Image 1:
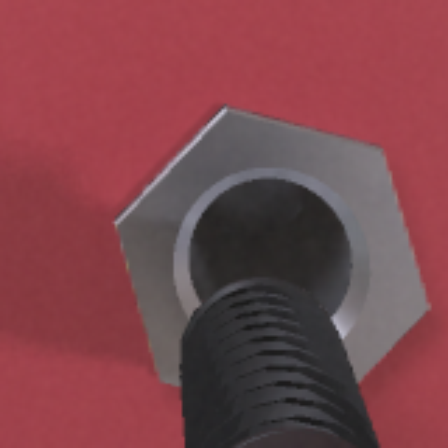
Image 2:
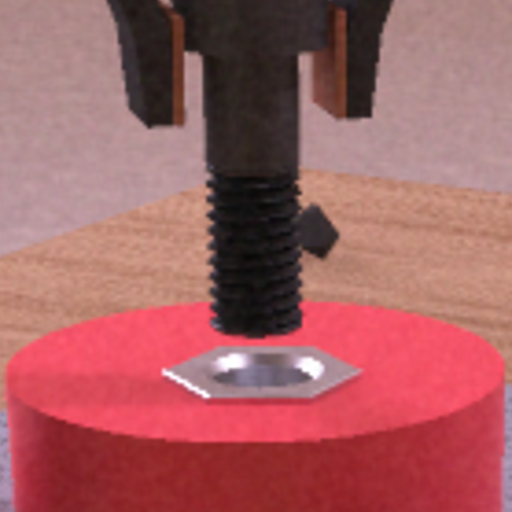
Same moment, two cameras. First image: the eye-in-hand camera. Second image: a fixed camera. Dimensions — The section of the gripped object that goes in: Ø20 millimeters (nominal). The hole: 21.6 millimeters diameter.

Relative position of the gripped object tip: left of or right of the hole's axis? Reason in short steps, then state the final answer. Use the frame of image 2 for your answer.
Tip at [256, 326], hole at [262, 370]
Gap along the axis ≈ 11.4 mm
Pushed straight in, it lands at [258, 379]
Its miss has a component of 4.8 px left
Scale that way ≈ 4.75 px/mm
Offset = 4.8 / 4.75 = 1.0 mm
=> left
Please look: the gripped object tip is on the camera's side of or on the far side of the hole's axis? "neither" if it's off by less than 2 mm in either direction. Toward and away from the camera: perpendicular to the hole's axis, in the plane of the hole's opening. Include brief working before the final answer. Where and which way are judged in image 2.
Image 2: tip at [256, 326], hole at [262, 370]
Image 1: tip at [262, 357], hole at [271, 266]
Let g be the gap along the axis, d the offset away from image 2's camera, and s the offset to the right in image 2
s ≈ -1.0 mm
In image 2 it looks 9.0 mm out along the axis: 0.96 g + 0.28 d = 9.0
In image 1 it looks 9.3 mm out along the axis: 0.37 g - 0.84 d + 0.39 s = 9.3
Solving: g = 11.3 mm, d = -6.6 mm
=> camera's side
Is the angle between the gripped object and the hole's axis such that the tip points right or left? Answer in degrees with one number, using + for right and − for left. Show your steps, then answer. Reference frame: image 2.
Tip at [256, 326]
50 mm back along its center line: [250, 83]
If it were straight, that would be at [249, 83]
The difference has a component of 1.2 px right
At about 5.01 px/mm, that's 1.2 / 5.01 = 0.2 mm
Its tail end leans asin(0.2 / 50) = 0° that way
=> 0
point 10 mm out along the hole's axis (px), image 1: [279, 299]
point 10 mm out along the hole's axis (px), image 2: [261, 324]
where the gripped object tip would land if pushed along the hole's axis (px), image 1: [254, 315]
